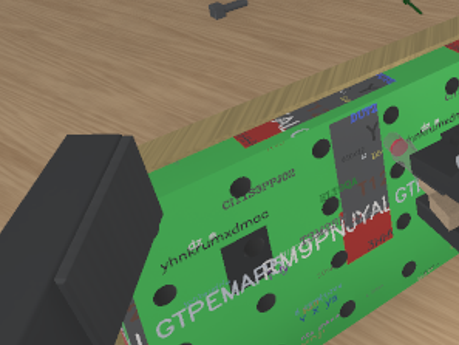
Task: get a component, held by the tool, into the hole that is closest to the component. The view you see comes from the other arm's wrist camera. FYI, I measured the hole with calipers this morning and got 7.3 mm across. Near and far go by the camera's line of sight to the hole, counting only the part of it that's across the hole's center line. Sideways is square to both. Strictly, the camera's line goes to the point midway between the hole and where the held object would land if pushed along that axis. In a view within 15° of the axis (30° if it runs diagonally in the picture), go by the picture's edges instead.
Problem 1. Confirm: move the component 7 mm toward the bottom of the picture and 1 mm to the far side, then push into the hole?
Not yet. That move goes the wrong way. Swing the component's tail end 6° toward the top of the picture and 2° to the far side, pivoting on its tip. Shift the component 7 mm toward the top of the picture and 1 mm to the far side. Then push it straight in.
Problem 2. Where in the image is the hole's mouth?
(391, 115)
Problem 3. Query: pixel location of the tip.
(390, 139)
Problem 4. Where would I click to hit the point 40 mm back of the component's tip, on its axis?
(453, 199)
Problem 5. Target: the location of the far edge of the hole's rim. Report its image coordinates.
(397, 119)
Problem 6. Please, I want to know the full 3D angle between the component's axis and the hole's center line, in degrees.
7°
